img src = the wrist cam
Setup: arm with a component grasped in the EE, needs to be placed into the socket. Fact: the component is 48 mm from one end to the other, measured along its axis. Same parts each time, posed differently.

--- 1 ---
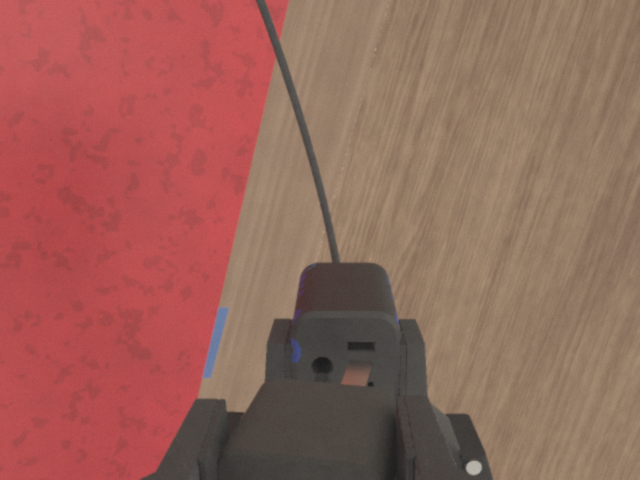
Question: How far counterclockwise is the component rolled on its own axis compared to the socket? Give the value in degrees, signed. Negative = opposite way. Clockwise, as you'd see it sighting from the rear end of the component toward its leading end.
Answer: +2
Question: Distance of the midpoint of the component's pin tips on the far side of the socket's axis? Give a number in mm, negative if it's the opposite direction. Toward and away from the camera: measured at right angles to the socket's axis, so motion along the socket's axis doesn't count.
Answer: +0.3
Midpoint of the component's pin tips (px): x=343, y=381

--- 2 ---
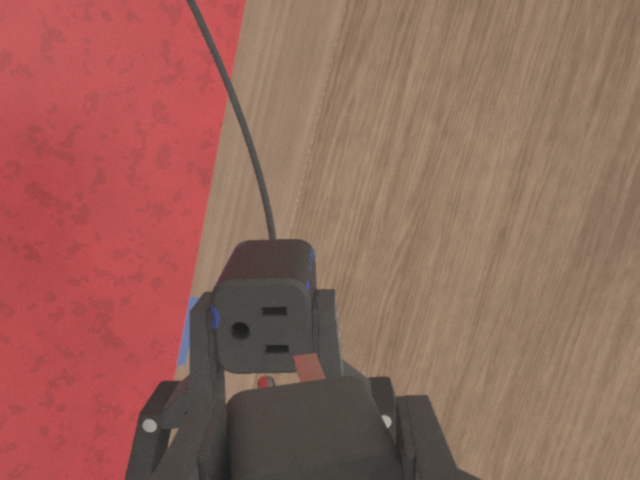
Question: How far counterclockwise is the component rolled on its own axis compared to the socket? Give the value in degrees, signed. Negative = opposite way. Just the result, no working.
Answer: 0
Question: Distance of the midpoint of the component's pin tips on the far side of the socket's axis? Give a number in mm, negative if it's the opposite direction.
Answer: +0.6
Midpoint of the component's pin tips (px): x=286, y=378

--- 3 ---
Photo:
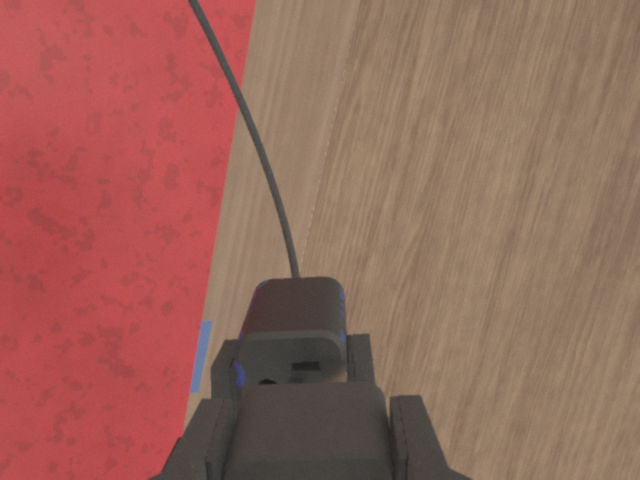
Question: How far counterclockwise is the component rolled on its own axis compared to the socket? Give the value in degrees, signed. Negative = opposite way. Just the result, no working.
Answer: 0
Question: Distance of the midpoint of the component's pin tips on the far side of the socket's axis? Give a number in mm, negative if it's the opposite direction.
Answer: -2.5
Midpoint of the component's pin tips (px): x=316, y=383

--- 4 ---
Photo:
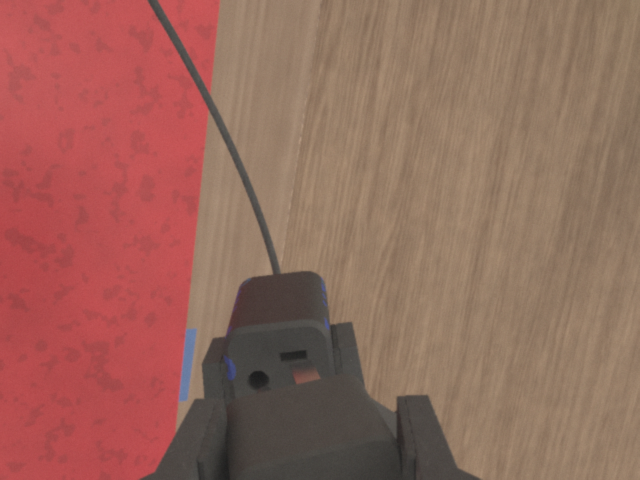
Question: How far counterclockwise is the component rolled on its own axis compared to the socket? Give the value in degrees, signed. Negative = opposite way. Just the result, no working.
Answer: +1
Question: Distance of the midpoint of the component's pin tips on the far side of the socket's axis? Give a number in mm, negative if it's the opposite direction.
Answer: -1.3
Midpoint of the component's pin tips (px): x=285, y=388

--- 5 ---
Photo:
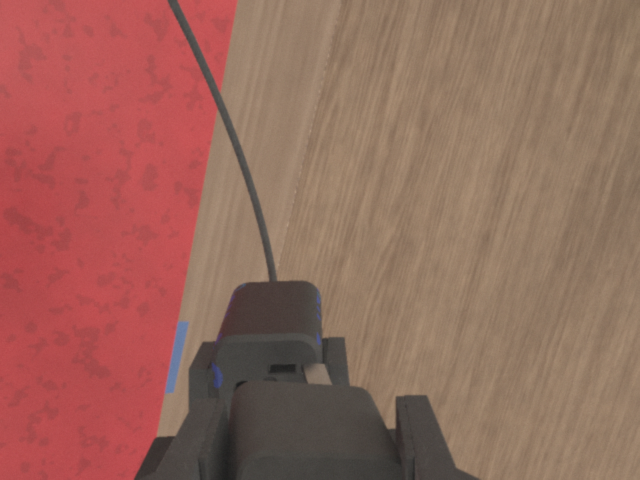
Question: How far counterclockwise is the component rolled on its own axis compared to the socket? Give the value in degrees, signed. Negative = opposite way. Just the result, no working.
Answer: -11
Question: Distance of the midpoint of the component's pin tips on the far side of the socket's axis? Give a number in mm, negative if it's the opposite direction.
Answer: -5.0
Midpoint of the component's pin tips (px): x=290, y=384

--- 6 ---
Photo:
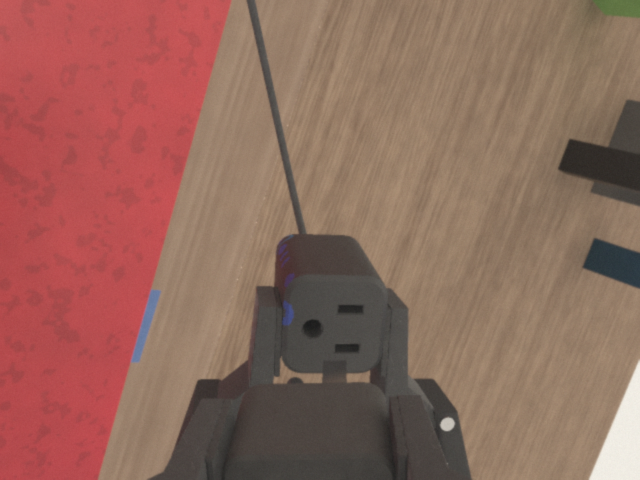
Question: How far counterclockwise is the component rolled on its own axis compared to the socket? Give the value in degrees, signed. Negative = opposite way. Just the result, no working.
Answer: +6
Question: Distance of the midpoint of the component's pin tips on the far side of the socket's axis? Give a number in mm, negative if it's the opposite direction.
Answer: +6.5
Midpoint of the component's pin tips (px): x=316, y=383

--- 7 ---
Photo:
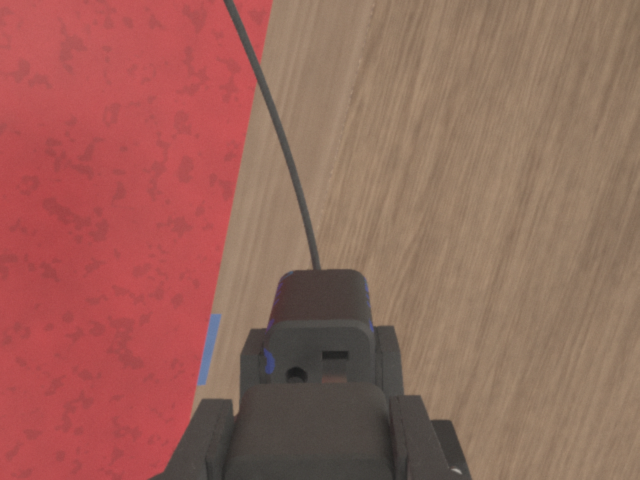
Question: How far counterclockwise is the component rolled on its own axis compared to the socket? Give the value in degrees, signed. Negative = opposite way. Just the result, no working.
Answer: 0
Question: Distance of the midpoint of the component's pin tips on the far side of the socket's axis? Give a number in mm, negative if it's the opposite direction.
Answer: 0.0
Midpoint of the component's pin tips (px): x=316, y=383

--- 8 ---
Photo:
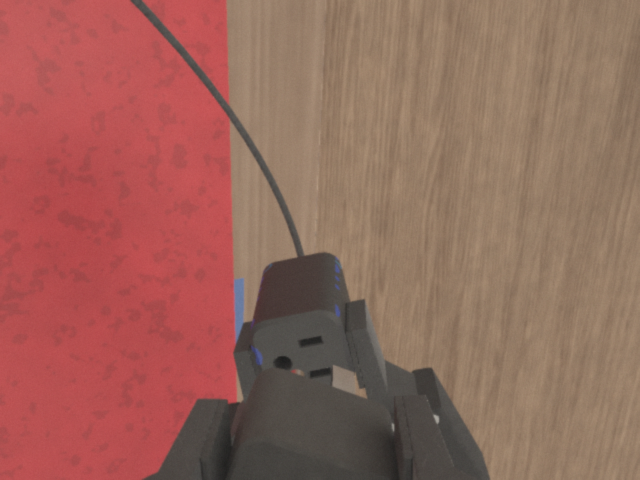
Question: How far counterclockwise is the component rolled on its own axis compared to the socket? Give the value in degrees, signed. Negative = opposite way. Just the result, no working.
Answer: -34
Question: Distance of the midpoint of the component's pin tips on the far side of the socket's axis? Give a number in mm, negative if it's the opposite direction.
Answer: -14.5
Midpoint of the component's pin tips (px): x=317, y=383
